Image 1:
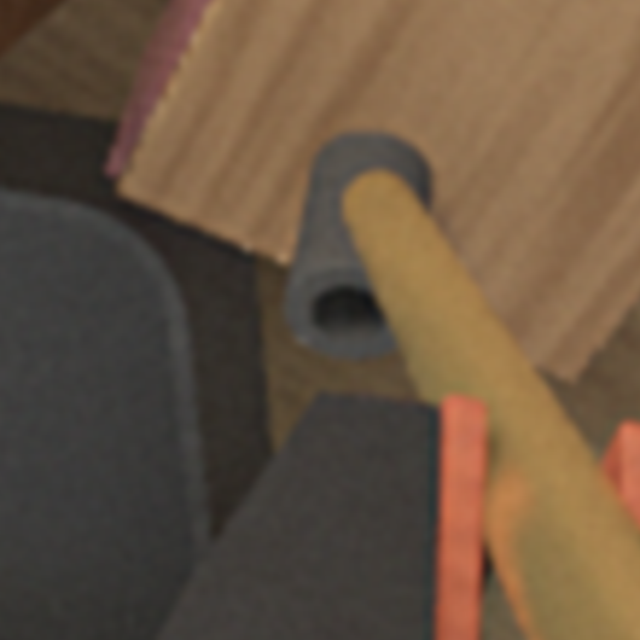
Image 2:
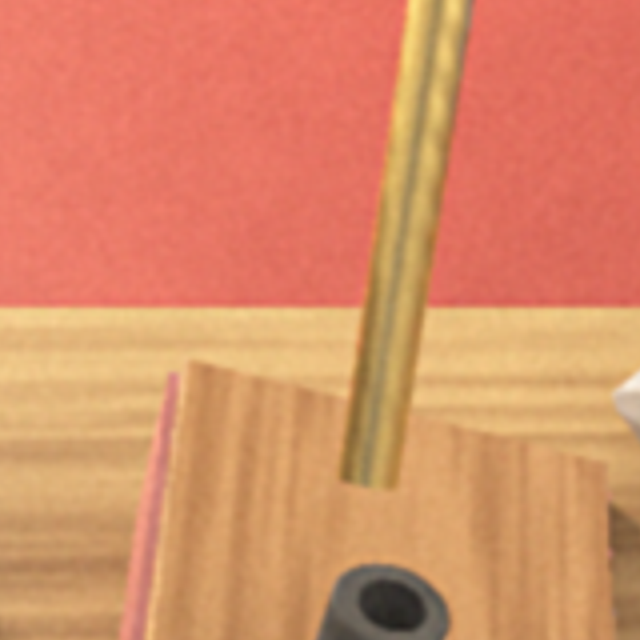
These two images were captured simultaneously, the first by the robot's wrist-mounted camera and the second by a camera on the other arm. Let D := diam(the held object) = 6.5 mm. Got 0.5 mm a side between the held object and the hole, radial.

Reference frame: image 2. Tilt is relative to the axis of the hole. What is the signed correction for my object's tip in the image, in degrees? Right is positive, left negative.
-10°

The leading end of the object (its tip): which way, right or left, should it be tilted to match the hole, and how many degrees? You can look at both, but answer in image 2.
Left, 10°

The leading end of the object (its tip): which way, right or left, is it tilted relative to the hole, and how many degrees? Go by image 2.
Right, 10°

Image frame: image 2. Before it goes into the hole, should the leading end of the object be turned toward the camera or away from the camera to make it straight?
away

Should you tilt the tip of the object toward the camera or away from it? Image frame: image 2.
away

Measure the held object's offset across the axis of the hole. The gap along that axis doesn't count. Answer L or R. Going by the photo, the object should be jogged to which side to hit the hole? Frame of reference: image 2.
R

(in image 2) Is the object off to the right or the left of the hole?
It's off to the left.

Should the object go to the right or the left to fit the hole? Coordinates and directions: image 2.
It should go to the right.

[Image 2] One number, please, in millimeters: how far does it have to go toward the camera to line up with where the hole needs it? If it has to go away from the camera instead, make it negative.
+14.1 mm
